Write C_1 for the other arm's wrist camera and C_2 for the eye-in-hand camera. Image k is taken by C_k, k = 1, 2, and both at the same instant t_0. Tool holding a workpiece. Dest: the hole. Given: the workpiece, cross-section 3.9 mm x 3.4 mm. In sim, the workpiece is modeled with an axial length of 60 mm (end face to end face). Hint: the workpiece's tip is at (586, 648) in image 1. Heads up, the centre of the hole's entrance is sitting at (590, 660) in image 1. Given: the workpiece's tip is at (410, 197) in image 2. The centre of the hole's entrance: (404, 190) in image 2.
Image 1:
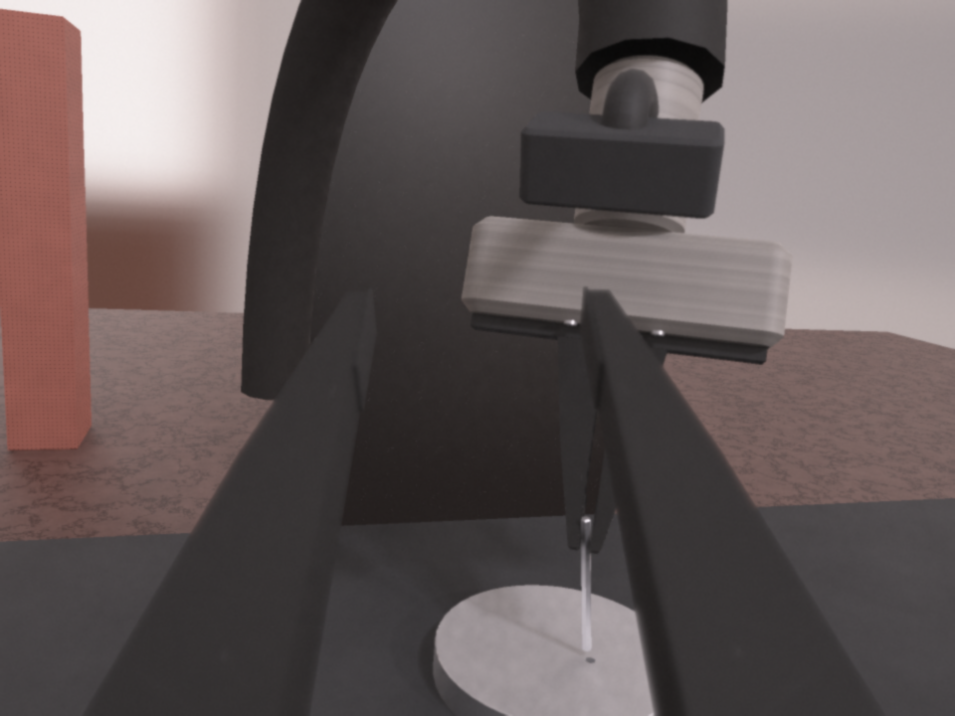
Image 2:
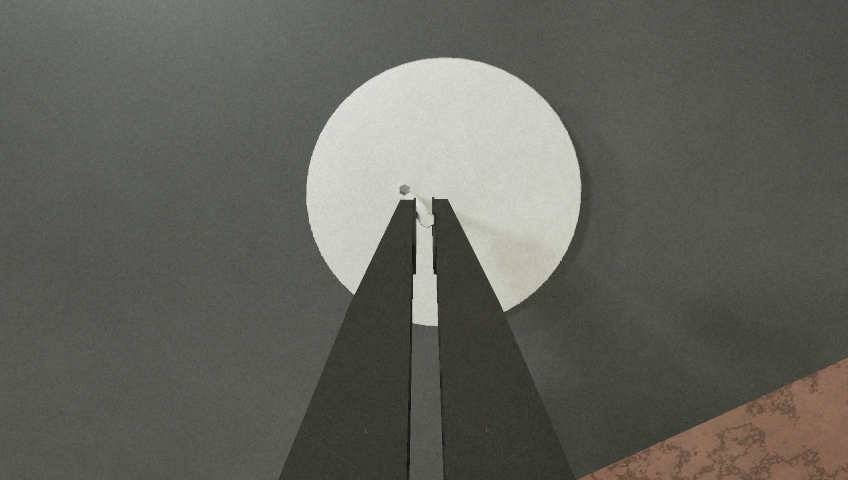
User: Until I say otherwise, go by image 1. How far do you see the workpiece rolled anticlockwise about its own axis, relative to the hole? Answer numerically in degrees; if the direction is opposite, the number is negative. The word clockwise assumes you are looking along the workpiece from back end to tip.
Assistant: -0.2

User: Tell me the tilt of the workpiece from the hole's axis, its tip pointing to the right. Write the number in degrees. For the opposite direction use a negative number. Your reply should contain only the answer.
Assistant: 5.9

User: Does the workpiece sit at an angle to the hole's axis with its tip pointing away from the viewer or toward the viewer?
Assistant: away

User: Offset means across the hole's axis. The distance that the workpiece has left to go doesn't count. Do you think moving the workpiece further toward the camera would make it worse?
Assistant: No

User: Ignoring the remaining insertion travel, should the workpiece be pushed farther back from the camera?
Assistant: No.
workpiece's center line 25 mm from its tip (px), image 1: (586, 596)
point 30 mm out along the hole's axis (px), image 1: (598, 593)
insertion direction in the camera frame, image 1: [-0.08, 0.97, 0.21]
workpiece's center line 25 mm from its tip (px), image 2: (415, 205)
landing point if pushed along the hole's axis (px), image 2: (410, 195)
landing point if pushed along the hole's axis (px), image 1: (585, 656)

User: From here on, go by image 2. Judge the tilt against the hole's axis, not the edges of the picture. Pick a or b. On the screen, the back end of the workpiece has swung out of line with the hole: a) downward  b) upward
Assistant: b

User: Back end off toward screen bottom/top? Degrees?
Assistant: Toward screen top, 7.5°
